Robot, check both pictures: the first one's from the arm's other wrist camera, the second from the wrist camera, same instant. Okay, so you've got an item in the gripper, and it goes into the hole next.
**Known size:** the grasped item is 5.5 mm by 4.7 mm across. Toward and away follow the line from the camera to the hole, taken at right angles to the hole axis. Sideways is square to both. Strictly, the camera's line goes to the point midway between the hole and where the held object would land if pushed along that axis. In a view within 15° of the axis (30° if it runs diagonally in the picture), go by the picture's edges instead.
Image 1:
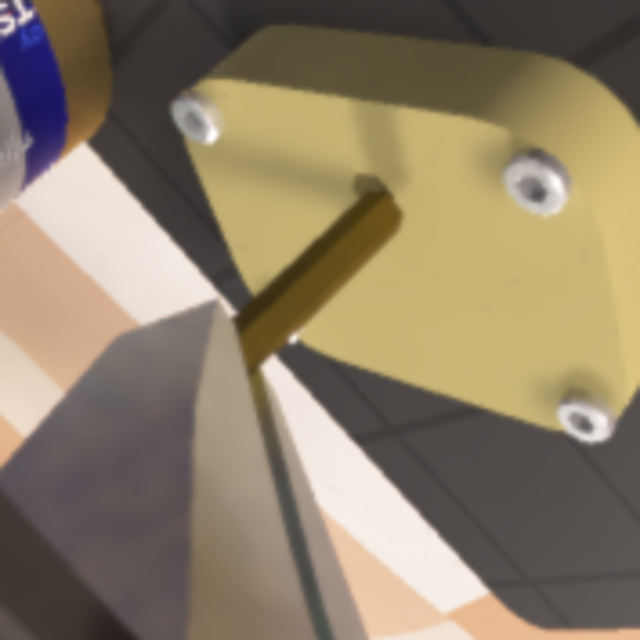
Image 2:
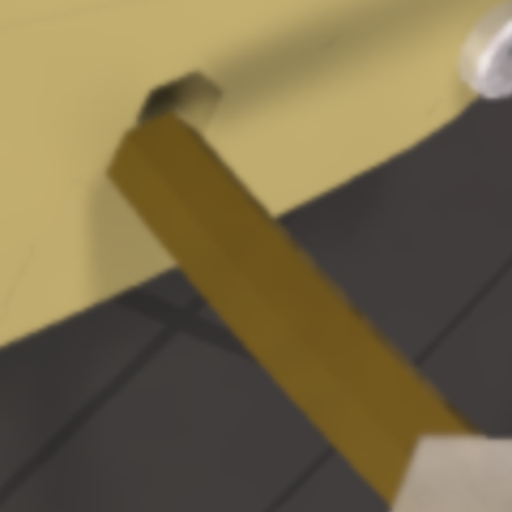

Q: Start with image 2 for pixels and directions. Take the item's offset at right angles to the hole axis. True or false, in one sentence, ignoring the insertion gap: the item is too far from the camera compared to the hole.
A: False, it is not too far from the camera.

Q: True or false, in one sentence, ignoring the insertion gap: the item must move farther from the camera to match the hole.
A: True, it must move farther from the camera.

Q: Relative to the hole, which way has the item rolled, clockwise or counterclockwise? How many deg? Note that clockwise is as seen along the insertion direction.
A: counterclockwise, 2 deg

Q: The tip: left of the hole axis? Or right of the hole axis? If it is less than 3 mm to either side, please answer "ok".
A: ok

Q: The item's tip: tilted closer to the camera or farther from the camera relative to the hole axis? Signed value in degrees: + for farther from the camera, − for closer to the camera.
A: -3
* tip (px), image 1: (385, 208)
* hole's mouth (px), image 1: (373, 193)
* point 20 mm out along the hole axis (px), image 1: (257, 313)
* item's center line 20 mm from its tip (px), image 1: (265, 324)
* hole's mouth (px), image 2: (177, 113)
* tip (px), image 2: (148, 147)
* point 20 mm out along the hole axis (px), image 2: (425, 370)
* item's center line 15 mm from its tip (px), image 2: (328, 355)
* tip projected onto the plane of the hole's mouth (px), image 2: (132, 128)
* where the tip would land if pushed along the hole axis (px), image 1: (393, 199)
